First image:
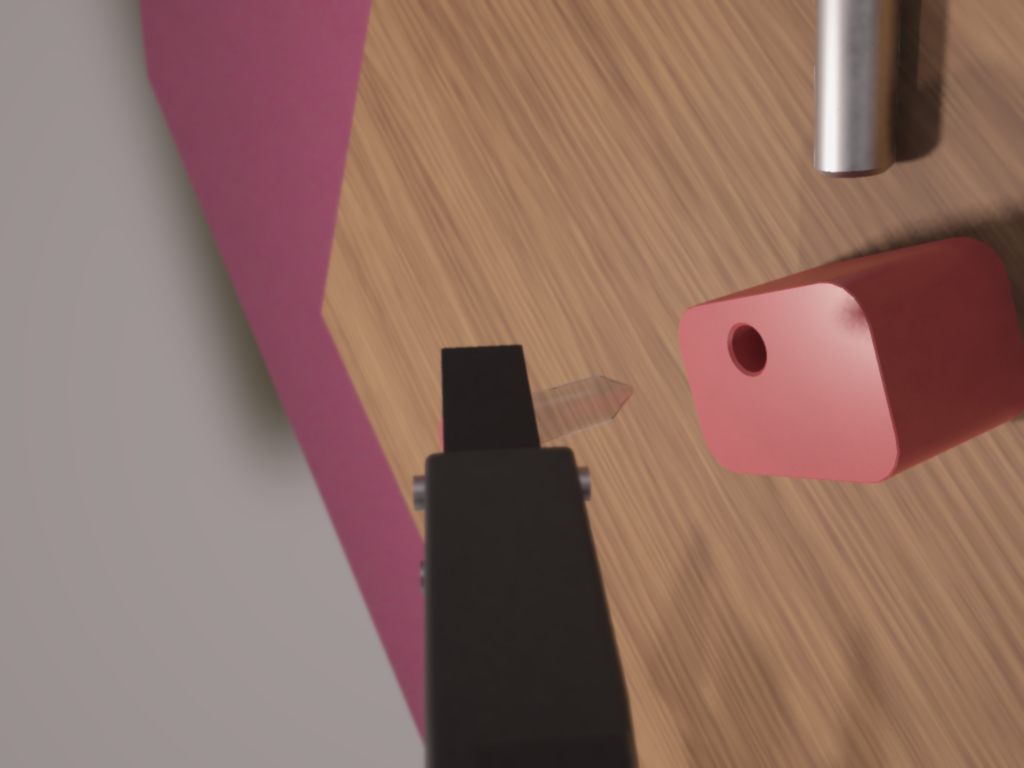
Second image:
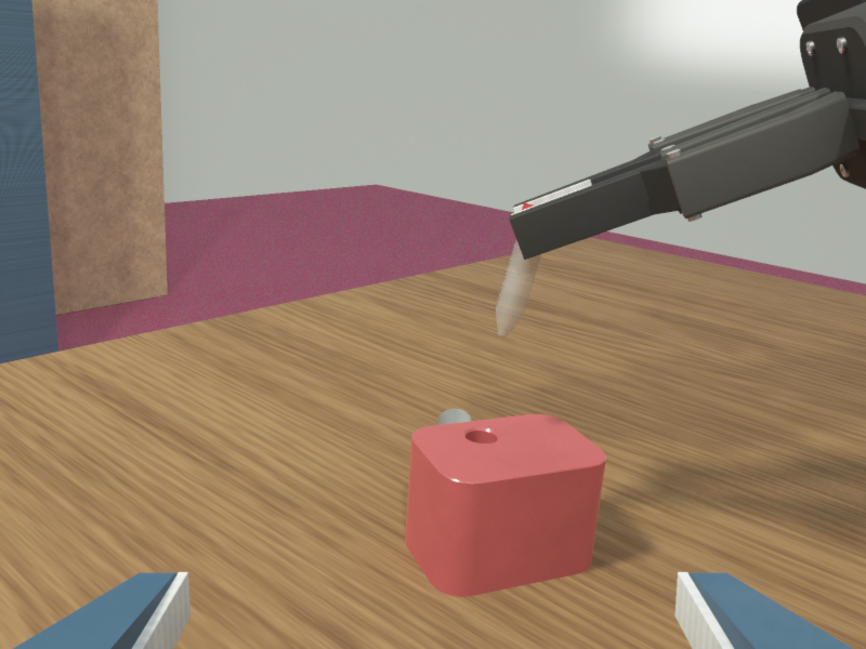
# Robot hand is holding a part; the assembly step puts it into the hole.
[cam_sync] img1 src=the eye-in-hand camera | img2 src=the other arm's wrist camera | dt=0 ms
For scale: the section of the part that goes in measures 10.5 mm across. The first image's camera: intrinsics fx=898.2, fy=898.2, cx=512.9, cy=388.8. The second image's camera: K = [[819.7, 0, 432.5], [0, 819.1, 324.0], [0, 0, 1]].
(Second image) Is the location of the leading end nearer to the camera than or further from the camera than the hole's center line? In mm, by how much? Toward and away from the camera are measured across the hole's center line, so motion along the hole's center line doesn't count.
Further, 3 mm
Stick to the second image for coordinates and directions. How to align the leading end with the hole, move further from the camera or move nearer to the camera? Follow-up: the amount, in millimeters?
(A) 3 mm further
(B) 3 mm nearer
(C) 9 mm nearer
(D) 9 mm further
B
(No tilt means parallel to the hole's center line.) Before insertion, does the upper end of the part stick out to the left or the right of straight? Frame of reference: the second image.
right
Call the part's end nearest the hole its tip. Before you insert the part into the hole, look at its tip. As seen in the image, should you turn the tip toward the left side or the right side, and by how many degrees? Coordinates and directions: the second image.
The right side, 11.4 degrees
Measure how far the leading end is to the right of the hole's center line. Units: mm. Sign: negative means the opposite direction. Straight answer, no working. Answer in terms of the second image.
4
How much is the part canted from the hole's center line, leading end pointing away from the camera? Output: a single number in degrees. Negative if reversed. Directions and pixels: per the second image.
-11.2
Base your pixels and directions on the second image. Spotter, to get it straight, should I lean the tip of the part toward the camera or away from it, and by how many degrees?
Away from the camera, 11.2°
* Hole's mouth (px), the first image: (746, 349)
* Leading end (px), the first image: (628, 390)
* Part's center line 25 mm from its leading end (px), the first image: (549, 414)
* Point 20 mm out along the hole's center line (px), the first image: (683, 371)
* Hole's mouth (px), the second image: (481, 435)
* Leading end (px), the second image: (501, 336)
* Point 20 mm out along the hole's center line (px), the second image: (486, 386)
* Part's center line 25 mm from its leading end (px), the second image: (521, 271)
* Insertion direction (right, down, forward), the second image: [-0.07, 0.95, 0.30]
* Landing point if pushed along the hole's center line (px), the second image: (492, 432)
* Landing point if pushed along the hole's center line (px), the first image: (759, 344)
